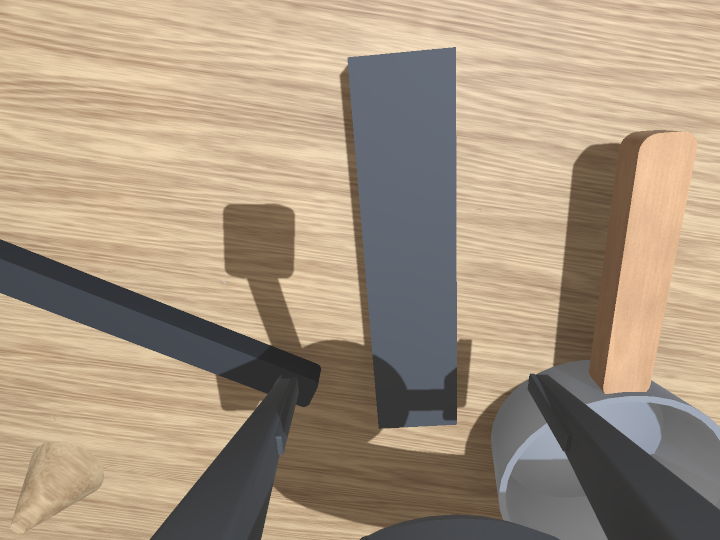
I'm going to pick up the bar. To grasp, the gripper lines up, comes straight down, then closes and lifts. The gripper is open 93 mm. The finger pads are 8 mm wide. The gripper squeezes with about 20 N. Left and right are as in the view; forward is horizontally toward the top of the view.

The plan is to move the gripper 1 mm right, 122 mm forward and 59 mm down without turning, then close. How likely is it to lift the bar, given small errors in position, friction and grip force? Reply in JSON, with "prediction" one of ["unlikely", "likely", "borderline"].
{"prediction": "likely"}

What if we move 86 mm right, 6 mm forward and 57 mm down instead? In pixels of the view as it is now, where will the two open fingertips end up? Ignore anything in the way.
(477, 310) and (657, 307)

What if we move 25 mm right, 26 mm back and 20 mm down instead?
(360, 406) and (559, 403)

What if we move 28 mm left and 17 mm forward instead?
(226, 346) and (463, 342)

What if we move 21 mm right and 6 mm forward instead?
(350, 372) and (584, 368)
